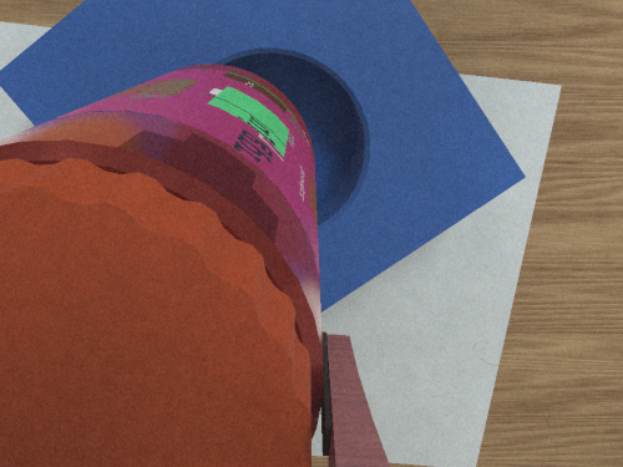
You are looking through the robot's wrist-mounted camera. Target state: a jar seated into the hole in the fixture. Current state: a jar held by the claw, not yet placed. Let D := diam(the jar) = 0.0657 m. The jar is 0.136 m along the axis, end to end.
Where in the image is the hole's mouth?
[270, 150]
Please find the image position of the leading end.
[215, 164]
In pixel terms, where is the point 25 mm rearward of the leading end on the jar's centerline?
[202, 184]
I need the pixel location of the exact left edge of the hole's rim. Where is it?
[175, 150]
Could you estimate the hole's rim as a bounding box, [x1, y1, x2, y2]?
[175, 53, 365, 239]
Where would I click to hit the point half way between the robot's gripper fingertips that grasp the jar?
[115, 330]
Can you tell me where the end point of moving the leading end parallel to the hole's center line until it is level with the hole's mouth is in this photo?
[229, 142]
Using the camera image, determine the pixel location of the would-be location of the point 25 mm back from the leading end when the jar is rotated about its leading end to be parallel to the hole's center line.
[202, 184]
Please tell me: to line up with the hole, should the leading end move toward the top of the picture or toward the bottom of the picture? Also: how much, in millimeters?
3 mm down
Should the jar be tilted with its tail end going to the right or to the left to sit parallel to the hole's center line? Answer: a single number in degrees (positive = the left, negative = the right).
0
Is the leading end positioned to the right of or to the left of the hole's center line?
left
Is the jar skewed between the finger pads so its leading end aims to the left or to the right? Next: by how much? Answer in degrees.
0°
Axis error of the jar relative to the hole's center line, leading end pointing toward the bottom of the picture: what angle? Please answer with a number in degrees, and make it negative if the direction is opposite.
0
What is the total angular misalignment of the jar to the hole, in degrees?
0
